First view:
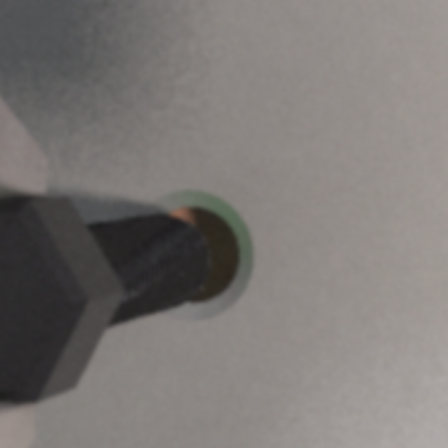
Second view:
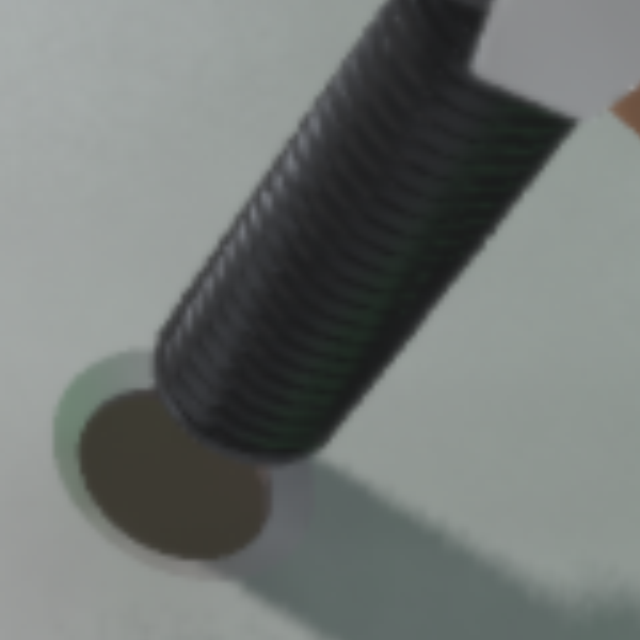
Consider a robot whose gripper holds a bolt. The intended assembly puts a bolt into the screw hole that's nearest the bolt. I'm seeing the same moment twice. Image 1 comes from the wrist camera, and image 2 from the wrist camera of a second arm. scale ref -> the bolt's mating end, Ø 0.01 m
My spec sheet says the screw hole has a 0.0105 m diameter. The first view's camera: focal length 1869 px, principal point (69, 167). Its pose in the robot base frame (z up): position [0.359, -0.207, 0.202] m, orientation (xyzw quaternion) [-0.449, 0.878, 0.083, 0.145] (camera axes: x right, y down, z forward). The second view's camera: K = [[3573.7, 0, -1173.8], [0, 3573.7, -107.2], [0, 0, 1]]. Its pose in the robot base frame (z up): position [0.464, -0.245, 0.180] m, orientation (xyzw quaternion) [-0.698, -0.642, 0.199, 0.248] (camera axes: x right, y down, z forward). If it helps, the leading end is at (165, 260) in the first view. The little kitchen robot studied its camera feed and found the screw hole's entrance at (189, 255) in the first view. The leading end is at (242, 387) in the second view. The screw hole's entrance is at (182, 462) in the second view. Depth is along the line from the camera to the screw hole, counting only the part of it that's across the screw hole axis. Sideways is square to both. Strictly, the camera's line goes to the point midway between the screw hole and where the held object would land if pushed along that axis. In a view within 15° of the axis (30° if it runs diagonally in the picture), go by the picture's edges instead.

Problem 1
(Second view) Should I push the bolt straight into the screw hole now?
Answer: Yes. It's lined up and straight, so push it straight in.
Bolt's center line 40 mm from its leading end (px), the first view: (28, 290)
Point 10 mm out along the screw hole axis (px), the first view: (163, 261)
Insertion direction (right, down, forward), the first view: [0.33, -0.02, 0.94]
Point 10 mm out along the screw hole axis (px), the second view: (248, 371)
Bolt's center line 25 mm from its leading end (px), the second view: (433, 125)
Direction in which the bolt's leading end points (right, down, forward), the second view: [-0.04, 0.60, 0.80]
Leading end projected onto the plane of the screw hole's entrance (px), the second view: (186, 464)
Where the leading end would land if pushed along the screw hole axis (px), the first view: (187, 255)
